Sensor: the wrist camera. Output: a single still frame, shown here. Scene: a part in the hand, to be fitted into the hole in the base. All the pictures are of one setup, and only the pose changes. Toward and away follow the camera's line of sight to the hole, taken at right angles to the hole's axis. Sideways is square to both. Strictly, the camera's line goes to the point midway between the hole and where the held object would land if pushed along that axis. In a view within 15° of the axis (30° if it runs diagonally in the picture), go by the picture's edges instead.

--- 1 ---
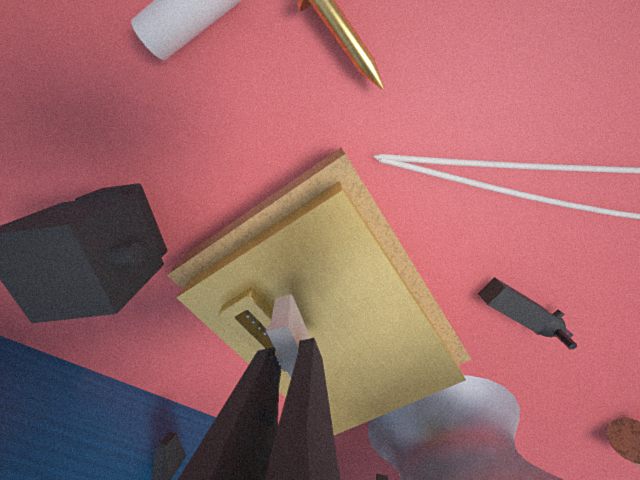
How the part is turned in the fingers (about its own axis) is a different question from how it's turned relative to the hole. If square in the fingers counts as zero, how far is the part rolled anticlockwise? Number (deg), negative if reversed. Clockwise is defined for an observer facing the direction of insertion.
0.0

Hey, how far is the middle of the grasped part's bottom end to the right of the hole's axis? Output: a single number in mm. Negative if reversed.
9.5

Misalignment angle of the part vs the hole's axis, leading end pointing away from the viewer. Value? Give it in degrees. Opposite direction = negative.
-1.9

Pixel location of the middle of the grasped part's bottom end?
(295, 323)

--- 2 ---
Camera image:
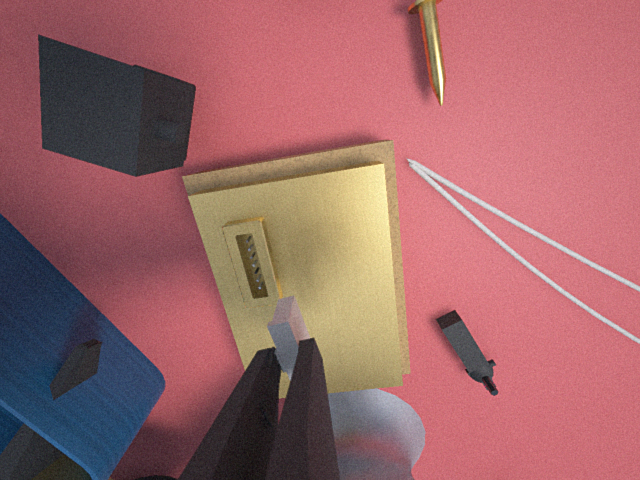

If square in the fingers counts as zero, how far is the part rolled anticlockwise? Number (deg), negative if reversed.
0.0

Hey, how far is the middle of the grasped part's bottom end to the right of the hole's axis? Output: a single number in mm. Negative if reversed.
20.6

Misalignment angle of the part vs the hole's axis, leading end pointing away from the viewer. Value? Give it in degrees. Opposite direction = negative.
0.1

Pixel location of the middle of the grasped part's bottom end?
(298, 327)

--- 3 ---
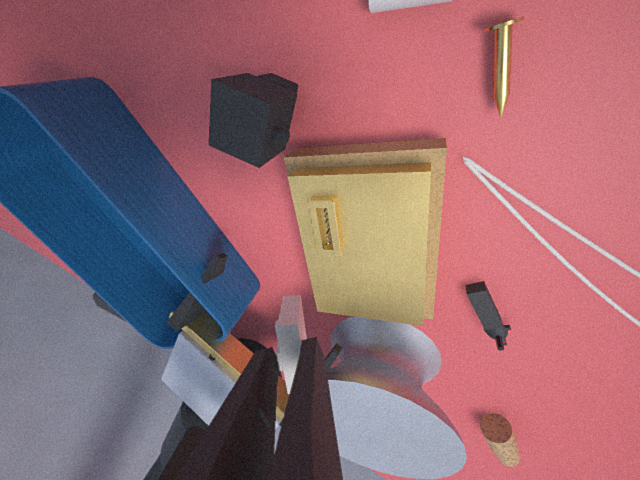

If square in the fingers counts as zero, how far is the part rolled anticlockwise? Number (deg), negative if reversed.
-11.6

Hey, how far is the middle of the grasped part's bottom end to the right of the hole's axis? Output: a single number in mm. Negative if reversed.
7.9

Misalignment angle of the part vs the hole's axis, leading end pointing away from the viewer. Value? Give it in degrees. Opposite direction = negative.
17.6

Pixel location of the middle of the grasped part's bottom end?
(296, 325)

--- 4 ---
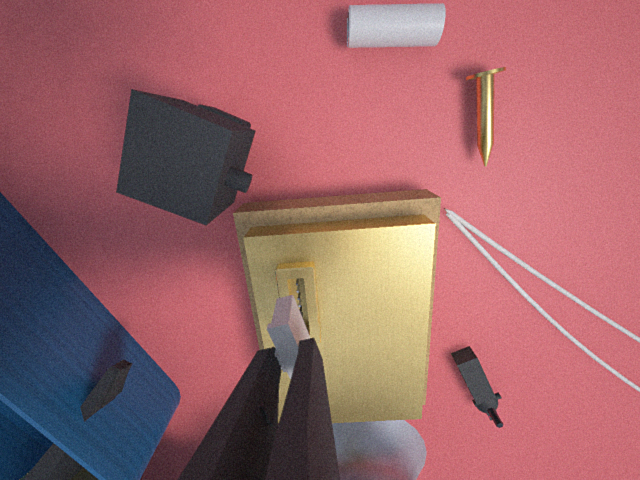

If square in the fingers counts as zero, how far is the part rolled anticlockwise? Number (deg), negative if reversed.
0.0

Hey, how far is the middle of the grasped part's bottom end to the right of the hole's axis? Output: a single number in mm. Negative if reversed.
0.0

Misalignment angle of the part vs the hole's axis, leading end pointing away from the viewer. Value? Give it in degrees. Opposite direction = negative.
-2.5

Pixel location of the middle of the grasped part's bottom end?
(296, 325)

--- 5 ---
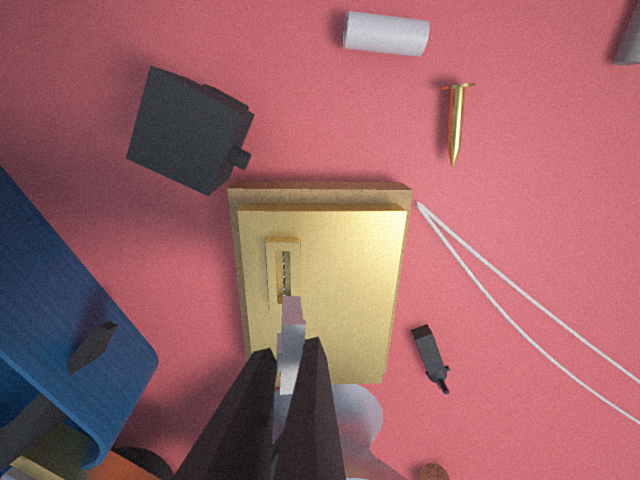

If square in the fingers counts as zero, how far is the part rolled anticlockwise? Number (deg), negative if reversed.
-21.8

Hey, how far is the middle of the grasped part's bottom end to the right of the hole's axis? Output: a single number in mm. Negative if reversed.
3.8

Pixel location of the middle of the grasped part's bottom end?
(289, 326)

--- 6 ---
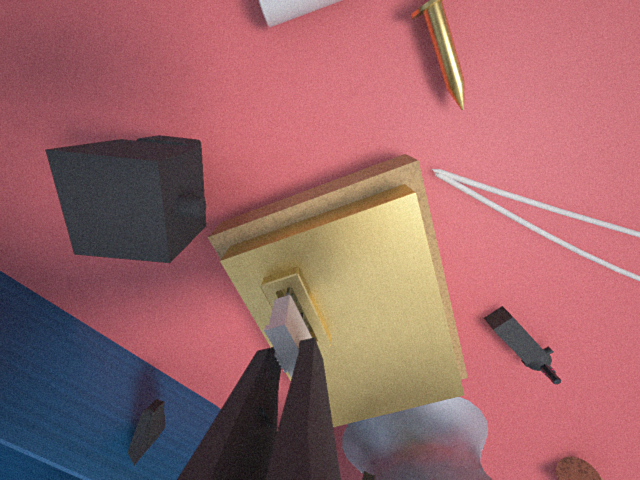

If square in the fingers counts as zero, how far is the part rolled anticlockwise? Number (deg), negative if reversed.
4.0

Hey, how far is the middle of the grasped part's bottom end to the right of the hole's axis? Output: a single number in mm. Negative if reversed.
0.0

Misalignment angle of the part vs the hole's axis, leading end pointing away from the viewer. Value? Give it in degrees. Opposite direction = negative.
0.0

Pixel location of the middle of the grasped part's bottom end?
(296, 325)

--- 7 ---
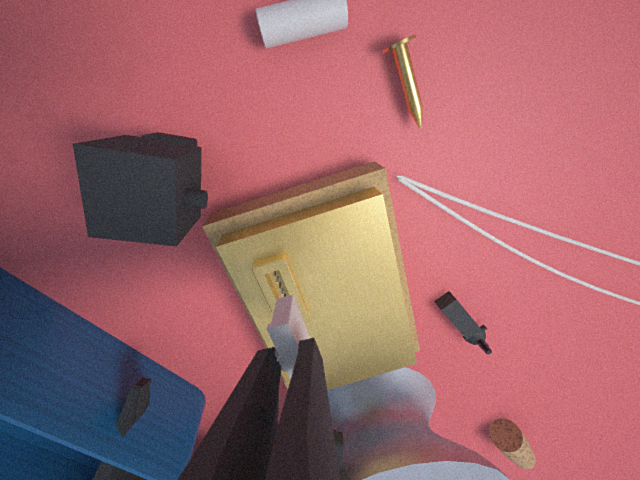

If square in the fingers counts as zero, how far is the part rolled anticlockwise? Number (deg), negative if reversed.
0.0

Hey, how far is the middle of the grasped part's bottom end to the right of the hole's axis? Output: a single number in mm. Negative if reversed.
5.1

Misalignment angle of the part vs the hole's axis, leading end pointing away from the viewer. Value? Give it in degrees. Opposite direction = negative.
1.0

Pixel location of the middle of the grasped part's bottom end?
(296, 325)

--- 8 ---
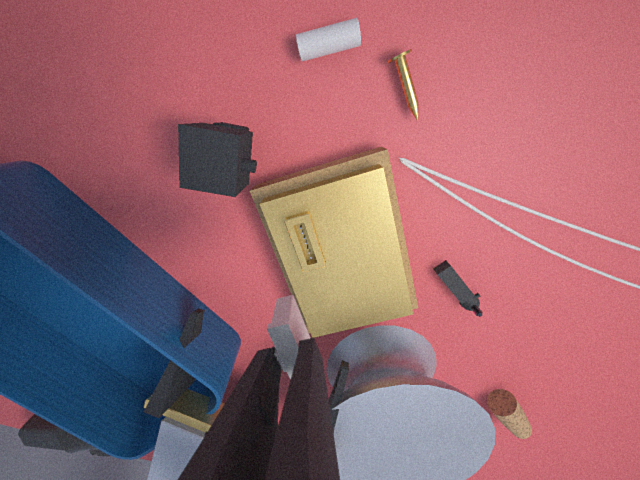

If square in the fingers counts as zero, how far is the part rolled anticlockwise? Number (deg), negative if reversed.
0.0

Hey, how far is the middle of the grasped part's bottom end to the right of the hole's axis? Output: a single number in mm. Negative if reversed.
0.0

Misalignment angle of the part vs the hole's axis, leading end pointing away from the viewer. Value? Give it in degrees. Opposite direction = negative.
0.0

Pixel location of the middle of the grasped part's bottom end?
(296, 325)
